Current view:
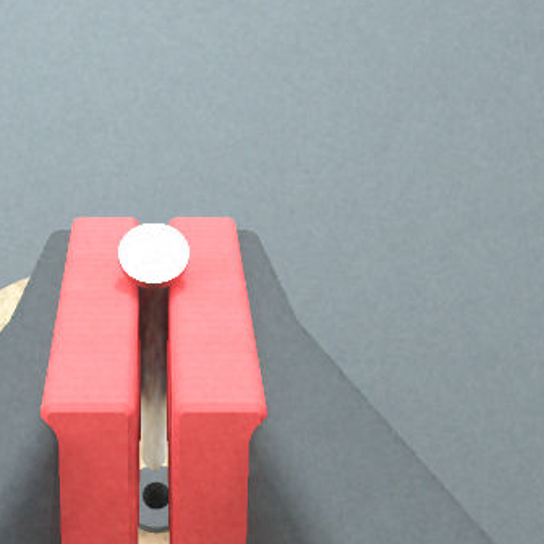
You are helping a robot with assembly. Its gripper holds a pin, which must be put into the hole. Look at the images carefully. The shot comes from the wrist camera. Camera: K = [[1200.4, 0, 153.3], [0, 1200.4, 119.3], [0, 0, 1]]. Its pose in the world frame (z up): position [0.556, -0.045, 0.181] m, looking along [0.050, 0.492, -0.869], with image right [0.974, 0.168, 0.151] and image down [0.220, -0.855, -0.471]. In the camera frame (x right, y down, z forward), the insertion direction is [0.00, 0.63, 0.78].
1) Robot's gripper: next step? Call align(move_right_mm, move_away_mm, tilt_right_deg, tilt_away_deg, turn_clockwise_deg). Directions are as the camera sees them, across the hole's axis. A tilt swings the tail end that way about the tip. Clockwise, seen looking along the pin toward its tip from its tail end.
align(0.3, 0.1, 0, 0, 0)

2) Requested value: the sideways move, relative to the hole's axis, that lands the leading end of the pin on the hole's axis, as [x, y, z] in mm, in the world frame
[0.3, 0.2, 0.0]

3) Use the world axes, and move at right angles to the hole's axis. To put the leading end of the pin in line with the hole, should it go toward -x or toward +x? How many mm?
0.3 mm +x

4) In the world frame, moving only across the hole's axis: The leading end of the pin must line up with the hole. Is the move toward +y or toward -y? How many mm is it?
0.2 mm +y

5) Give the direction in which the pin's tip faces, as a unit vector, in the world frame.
[0.18, -0.15, -0.97]
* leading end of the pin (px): (153, 470)
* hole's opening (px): (156, 495)
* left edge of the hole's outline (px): (142, 495)
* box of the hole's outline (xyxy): [142, 482, 170, 509]
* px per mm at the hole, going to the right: 8.1
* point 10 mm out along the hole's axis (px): (156, 463)
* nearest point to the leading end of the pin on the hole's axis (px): (156, 470)
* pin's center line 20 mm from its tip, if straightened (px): (153, 395)
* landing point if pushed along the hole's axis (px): (153, 496)
